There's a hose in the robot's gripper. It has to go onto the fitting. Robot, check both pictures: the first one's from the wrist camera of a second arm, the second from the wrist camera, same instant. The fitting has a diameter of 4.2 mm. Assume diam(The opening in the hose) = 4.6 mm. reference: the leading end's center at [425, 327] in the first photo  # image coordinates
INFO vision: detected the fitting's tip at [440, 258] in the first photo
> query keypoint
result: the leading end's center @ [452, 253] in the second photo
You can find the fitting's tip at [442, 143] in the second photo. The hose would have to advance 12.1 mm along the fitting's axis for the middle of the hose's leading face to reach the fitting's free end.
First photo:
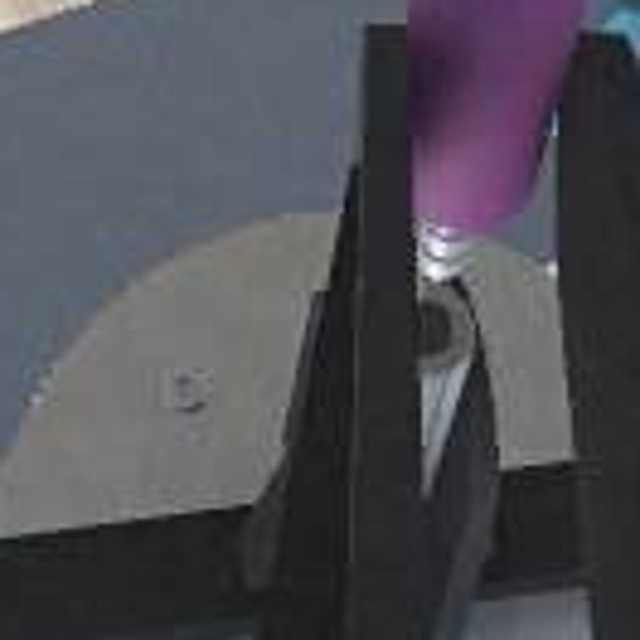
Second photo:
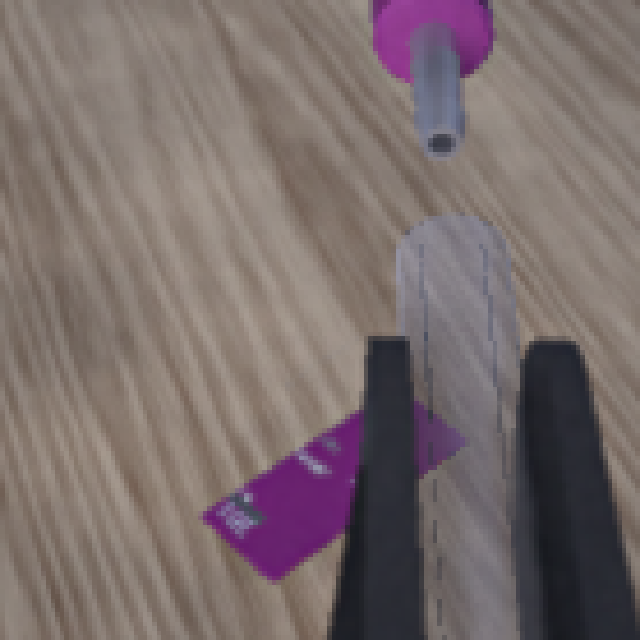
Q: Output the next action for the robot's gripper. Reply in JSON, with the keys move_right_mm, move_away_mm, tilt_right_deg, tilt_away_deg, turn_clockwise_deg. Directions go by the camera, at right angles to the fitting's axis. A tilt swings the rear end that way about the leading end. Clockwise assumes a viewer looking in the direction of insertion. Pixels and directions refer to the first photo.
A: {"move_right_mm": 0.0, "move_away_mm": -0.2, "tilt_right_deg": 1, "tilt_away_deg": -2, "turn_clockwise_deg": 0}
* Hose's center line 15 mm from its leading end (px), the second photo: [465, 419]
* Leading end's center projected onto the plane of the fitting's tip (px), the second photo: [443, 145]
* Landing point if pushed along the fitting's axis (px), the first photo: [441, 256]
